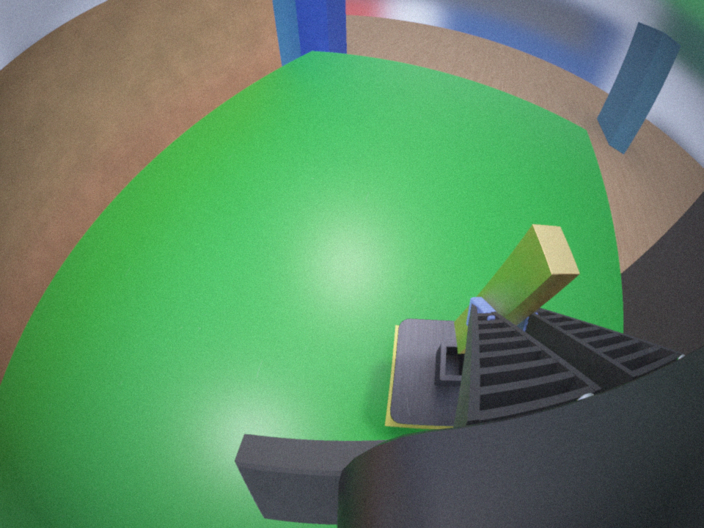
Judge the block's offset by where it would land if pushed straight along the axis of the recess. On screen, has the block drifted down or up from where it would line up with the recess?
Up

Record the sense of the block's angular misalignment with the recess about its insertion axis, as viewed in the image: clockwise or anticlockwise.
anticlockwise

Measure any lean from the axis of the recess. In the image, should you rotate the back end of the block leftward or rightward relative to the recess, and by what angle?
Leftward, 8°

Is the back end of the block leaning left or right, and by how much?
Right, 8°

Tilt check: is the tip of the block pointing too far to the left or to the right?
left

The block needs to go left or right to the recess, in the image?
Right

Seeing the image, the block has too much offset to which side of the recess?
The left

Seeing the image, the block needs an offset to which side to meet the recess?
The right
